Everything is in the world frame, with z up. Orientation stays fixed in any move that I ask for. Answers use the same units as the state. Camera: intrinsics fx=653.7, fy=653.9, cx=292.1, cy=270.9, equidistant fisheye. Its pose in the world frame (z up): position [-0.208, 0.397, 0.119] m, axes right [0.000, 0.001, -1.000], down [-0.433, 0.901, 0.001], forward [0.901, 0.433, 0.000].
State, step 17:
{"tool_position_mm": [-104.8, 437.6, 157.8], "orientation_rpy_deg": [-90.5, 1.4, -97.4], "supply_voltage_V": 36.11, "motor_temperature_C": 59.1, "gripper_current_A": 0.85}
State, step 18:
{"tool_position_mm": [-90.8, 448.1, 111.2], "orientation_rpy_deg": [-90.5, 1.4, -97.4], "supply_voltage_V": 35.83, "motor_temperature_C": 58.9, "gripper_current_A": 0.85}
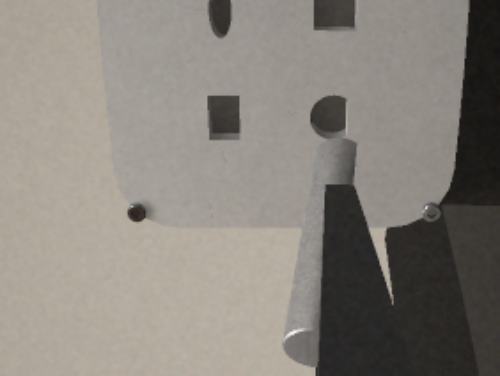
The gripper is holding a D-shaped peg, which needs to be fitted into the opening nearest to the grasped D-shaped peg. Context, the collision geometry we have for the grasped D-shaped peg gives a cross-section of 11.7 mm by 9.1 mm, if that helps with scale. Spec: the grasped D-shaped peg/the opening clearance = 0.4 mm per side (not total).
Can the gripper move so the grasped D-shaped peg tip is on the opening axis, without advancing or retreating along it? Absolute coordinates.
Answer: [-90.7, 448.9, 110.9]
